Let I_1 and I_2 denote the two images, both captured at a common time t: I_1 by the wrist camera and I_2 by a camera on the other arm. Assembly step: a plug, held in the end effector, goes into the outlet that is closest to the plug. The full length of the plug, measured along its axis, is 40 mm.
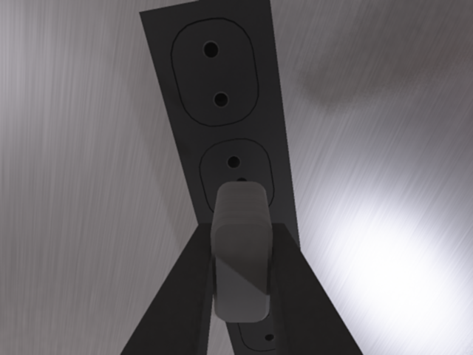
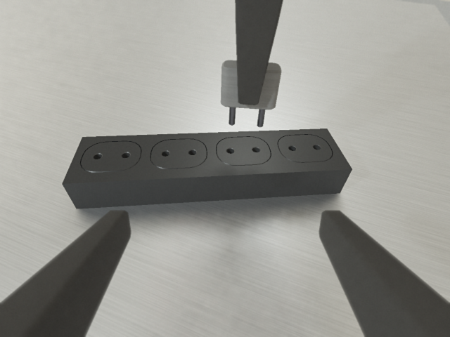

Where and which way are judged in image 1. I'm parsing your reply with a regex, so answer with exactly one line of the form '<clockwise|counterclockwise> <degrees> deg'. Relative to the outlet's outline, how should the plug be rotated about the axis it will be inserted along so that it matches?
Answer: counterclockwise 10 deg

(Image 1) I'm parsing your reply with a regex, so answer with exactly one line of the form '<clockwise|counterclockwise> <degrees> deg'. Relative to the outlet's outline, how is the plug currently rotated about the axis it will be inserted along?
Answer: clockwise 10 deg

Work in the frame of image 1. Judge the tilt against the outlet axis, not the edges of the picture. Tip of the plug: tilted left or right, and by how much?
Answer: Right by 5°

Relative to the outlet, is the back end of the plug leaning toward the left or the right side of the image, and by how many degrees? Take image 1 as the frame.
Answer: Toward the left side, 5 degrees
